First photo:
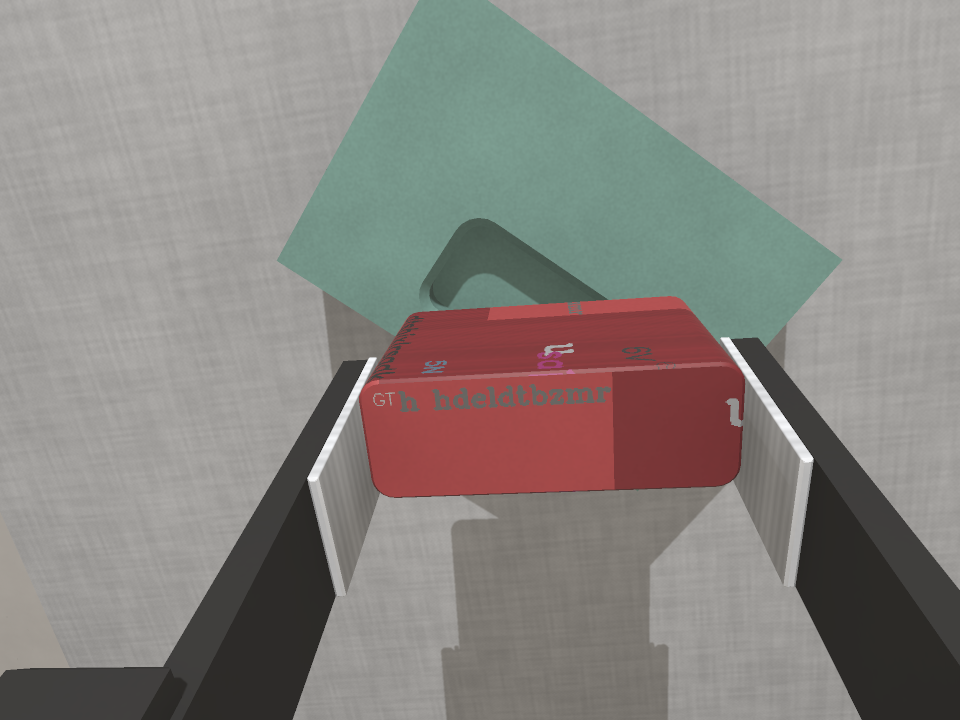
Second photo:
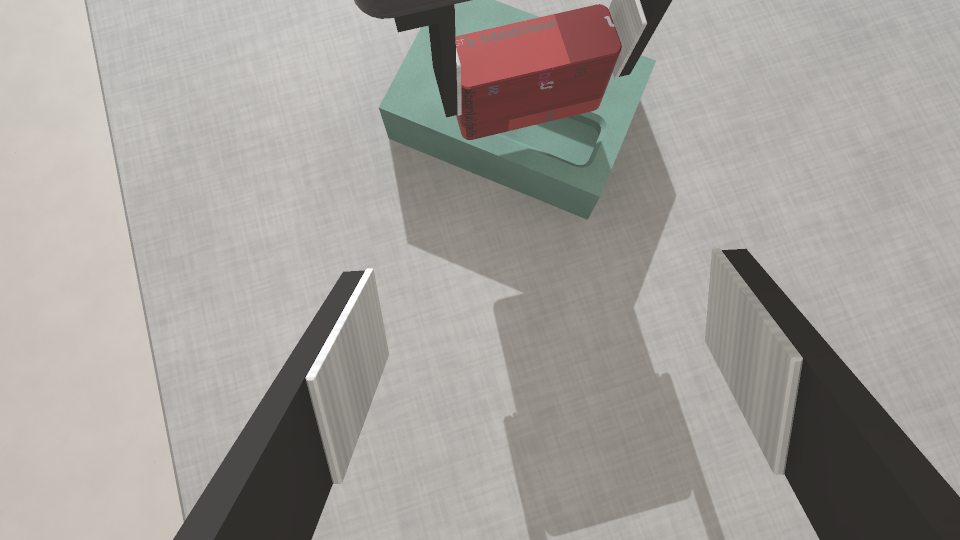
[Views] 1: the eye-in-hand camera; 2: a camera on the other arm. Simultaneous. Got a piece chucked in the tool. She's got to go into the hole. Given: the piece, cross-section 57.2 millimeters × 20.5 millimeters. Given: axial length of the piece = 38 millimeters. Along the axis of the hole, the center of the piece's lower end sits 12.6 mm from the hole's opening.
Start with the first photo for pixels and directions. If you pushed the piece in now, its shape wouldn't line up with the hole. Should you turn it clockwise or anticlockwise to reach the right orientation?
Turn it clockwise.
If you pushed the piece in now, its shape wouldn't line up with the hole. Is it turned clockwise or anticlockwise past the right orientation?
It's turned anticlockwise past it.
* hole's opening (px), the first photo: (556, 334)
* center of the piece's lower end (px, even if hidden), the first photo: (544, 351)
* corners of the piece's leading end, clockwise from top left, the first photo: (404, 314), (685, 296), (683, 388), (416, 401)
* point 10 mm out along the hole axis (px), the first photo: (558, 349)
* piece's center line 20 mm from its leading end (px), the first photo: (546, 388)
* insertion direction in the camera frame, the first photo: [0.08, -0.34, 0.94]
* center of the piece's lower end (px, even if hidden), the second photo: (526, 103)
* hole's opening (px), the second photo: (530, 118)
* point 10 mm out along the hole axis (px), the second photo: (532, 106)
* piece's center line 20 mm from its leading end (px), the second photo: (530, 75)
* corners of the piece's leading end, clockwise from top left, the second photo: (452, 98), (586, 66), (600, 108), (464, 141)
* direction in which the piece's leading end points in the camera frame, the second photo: [0.00, 0.24, 0.97]
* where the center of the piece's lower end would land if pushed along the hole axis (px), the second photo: (524, 118)
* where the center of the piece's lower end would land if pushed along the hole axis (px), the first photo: (543, 333)
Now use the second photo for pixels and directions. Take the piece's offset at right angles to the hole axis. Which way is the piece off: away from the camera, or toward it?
toward
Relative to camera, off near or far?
Near
